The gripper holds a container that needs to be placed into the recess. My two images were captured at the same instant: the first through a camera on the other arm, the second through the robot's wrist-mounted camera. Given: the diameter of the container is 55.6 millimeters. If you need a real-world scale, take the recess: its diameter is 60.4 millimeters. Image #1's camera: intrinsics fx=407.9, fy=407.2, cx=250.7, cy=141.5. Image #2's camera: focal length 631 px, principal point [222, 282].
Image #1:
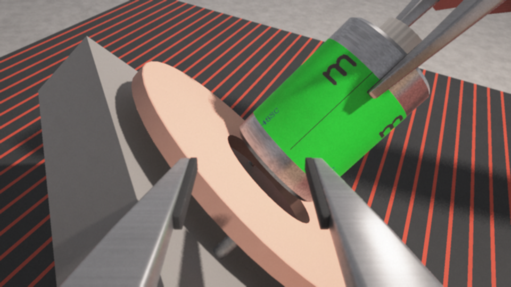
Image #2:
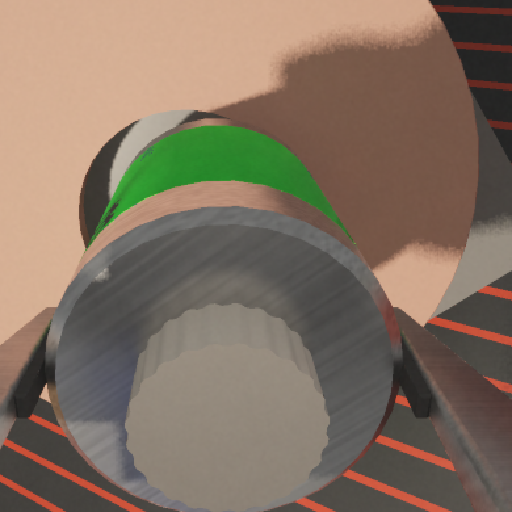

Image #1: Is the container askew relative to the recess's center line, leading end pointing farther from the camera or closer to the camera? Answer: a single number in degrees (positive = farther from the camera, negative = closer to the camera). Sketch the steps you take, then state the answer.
If it were straight, the container would be seen about 80° from end-on
It's seen about 81° from end-on
Its back end leans 81 - 80 = 1° farther from the camera, so its leading end points closer to the camera
Answer: -1
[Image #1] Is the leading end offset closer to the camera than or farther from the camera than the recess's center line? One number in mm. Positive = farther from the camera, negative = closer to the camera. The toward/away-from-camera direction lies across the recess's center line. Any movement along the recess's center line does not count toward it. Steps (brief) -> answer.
Image #1: leading end at [273, 164], recess at [269, 177]
Image #2: leading end at [216, 221], recess at [187, 220]
Let g be the gap along the axis, d the offset away from image #1's camera, and s the offset downward in image #1
s ≈ -3.2 mm
In image #1 it looks 6.2 mm out along the axis: 0.98 g + 0.2 d = 6.2
In image #2 it looks 8.0 mm across the axis (right is positive): 0.99 d - 0.1 s = 8.0
Solving: g = 4.7 mm, d = 7.8 mm
Answer: 7.8
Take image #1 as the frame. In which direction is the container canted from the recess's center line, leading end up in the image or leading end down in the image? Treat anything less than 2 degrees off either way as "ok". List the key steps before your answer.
Leading end at [273, 164]
50 mm back along its center line: [343, 99]
If it were straight, that would be at [344, 99]
The difference has a component of 0.5 px up in the image
At about 1.95 px/mm, that's 0.5 / 1.95 = 0.3 mm
Its back end leans asin(0.3 / 50) = 0° that way
Answer: ok
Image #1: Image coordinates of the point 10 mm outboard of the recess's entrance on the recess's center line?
[283, 164]
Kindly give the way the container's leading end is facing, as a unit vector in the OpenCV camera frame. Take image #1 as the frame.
[-0.71, 0.69, 0.16]
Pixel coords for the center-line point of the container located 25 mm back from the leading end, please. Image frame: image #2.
[218, 254]
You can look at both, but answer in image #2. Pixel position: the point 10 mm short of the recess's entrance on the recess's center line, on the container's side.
[185, 232]
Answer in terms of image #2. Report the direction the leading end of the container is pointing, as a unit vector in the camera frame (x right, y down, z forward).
[-0.02, -0.40, 0.92]
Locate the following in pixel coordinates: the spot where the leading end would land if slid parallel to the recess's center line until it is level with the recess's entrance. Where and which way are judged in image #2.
[216, 216]
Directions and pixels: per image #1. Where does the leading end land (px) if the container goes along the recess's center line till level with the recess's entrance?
[267, 170]
